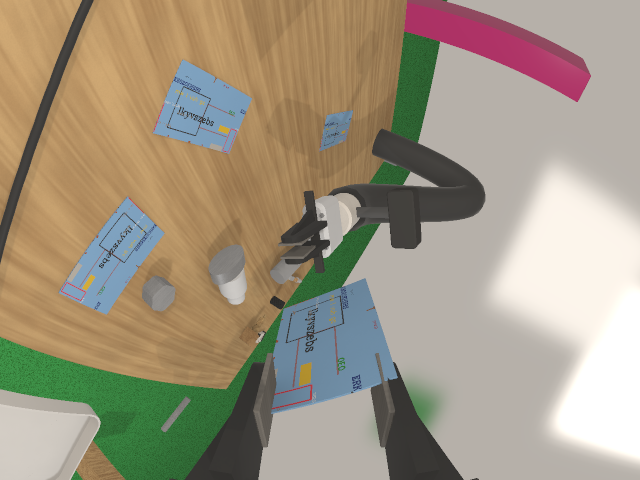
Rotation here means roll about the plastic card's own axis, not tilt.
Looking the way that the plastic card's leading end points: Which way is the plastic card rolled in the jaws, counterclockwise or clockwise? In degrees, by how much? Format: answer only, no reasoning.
counterclockwise, 23 deg
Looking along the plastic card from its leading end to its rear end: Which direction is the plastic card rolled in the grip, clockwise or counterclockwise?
clockwise
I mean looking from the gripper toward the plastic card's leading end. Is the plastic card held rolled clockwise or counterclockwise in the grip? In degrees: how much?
counterclockwise, 23 deg
